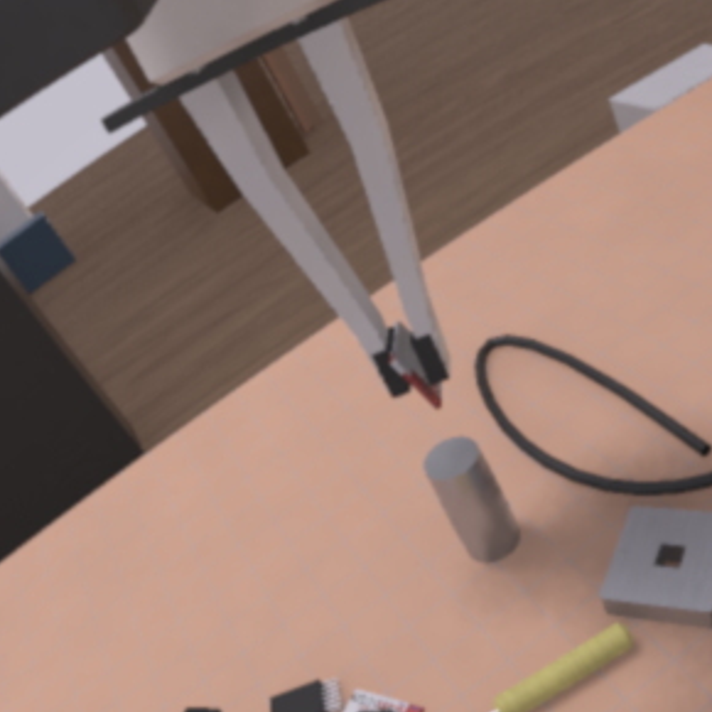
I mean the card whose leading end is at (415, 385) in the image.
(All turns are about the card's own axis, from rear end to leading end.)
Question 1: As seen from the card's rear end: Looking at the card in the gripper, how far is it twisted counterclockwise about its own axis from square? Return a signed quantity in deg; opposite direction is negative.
-19
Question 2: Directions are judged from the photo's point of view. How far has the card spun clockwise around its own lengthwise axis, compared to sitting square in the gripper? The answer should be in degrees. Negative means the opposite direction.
-19
